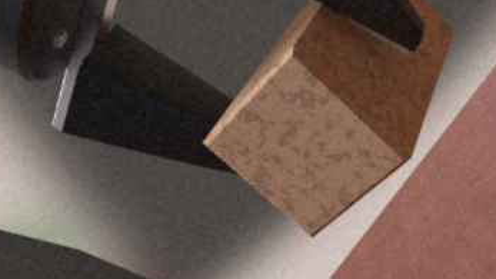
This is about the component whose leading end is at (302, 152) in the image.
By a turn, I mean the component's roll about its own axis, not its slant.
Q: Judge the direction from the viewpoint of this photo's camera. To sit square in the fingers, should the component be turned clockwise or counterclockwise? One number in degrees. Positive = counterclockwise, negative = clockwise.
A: 13.7
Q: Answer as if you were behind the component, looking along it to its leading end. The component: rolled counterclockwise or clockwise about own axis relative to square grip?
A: Counterclockwise
